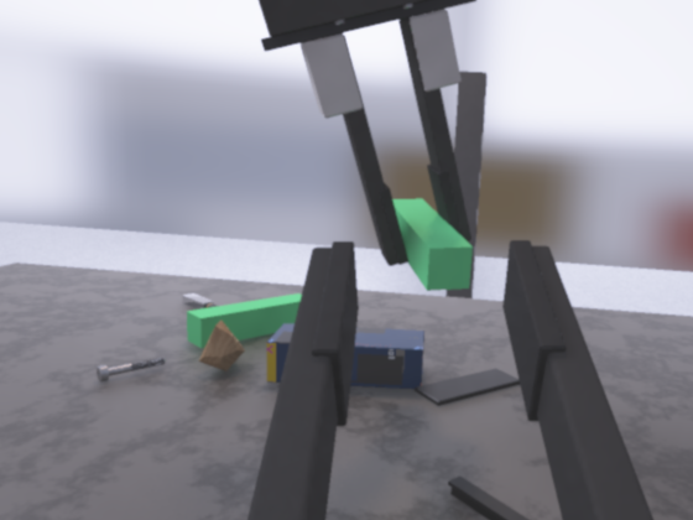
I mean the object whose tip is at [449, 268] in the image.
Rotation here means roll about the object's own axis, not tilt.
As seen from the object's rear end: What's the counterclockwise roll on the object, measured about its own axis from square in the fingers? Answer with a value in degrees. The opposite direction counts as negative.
16

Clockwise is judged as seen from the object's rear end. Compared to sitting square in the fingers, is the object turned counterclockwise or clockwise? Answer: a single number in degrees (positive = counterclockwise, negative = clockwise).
16

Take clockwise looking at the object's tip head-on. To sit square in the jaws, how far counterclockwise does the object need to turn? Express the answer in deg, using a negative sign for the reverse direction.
16
